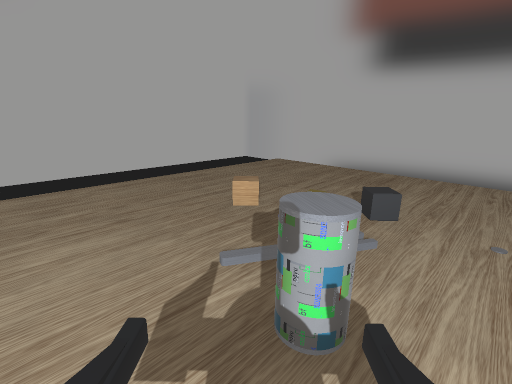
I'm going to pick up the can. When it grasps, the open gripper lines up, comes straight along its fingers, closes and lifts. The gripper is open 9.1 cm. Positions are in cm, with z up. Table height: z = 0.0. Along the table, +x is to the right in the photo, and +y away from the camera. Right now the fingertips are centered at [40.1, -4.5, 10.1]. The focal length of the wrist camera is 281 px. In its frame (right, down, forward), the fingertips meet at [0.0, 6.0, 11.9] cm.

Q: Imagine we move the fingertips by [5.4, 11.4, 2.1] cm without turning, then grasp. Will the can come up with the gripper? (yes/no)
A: yes

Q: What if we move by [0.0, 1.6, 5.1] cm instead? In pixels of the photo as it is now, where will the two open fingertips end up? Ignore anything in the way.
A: [152, 204] and [362, 209]

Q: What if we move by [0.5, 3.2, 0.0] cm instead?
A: [180, 286] and [351, 290]

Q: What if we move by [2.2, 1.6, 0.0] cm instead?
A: [205, 306] and [395, 311]

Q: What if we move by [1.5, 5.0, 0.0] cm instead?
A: [203, 268] and [356, 272]

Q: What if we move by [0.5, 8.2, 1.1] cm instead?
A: [198, 230] and [328, 233]

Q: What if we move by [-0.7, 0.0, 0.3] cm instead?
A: [131, 324] and [347, 329]

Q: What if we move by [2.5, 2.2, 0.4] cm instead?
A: [214, 291] and [398, 295]
